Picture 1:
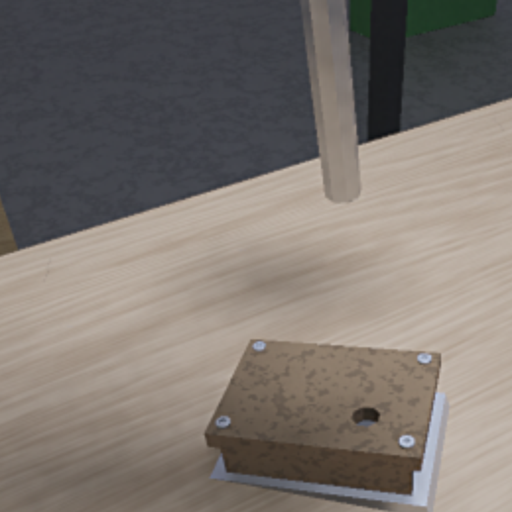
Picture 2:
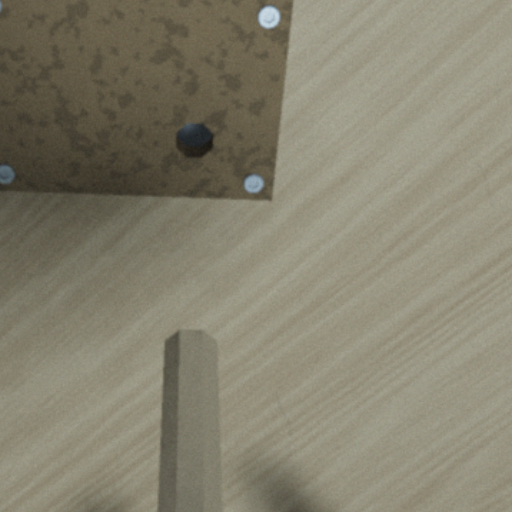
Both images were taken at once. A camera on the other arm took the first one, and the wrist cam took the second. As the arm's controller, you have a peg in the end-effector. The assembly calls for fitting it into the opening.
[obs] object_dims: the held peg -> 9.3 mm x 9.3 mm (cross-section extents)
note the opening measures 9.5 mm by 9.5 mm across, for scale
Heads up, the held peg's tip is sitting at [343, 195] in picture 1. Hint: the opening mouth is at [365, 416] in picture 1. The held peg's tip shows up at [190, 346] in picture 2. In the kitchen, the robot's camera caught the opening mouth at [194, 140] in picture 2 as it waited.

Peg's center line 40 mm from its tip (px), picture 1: [327, 43]
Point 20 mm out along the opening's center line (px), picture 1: [362, 373]
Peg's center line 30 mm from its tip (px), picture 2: [190, 478]
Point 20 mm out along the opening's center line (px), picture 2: [195, 175]
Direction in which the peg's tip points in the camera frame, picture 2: [0.01, -0.63, 0.78]
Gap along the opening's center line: 84.7 mm
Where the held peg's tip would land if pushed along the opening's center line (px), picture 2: [190, 146]
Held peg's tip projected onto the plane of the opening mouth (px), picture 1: [361, 419]

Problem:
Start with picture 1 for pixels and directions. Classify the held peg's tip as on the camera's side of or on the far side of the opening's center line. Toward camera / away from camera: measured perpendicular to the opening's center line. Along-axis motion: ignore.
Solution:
Camera's side

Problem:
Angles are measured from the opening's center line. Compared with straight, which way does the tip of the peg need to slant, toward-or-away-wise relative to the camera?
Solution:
Toward the camera

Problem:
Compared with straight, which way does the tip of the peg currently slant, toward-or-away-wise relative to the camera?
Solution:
Away from the camera

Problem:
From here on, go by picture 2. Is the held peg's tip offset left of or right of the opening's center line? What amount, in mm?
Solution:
Left, 1.2 mm
